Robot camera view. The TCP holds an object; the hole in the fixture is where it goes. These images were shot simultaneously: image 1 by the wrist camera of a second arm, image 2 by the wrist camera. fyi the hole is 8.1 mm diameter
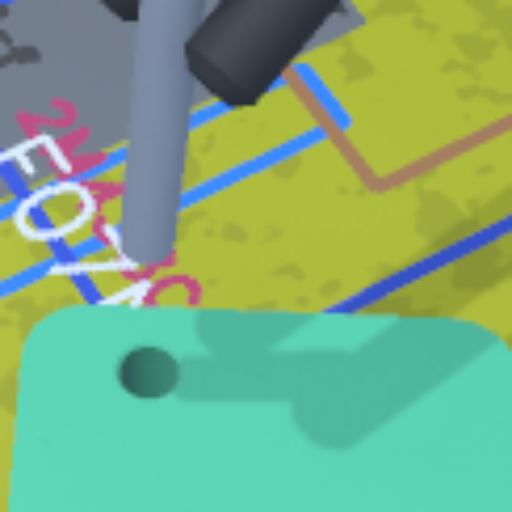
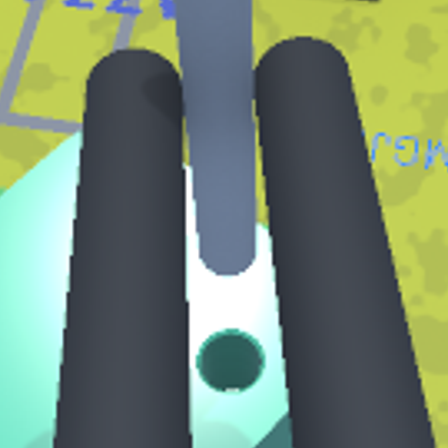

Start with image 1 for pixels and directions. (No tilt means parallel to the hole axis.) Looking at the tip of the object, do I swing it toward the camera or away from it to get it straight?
Away

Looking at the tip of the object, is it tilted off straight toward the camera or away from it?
Toward

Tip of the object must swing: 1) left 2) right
2

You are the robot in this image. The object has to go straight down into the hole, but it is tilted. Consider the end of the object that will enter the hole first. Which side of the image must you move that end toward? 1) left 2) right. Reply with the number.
2
